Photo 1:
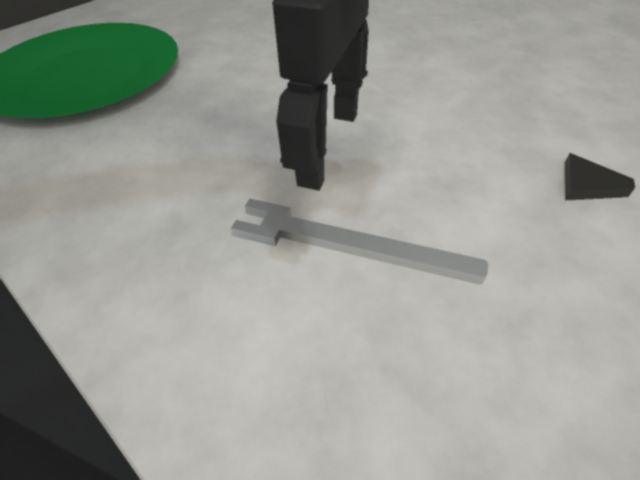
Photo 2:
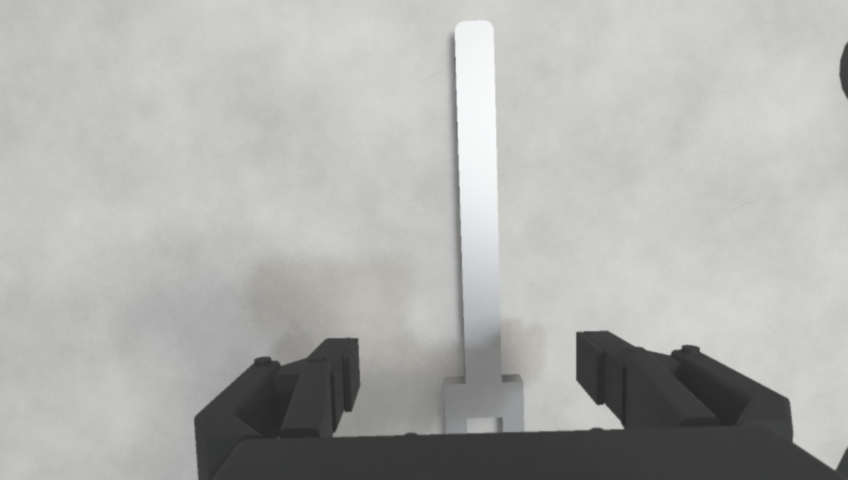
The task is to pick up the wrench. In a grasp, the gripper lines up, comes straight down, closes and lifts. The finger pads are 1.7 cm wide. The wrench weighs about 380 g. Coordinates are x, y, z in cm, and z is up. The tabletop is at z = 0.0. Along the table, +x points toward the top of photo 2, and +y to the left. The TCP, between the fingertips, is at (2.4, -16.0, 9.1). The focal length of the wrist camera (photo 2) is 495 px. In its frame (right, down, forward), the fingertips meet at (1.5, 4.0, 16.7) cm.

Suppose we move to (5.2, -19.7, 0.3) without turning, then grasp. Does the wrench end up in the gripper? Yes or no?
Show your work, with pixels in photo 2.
Open fingertips: (453, 250) and (596, 246)
Their height above the table: 0.3 cm
Way in: clear.
The fingers overlap it by 0.8 cm from their tips.
Width at the pads: 1.9 cm
Once gripped, the pads press on it about 5° from head-on.
Weight: about 380 g
Center of mass: (479, 269), 1.0 cm horizontally from the middle of where it's gripped
The pads can hold that.
Answer: Yes
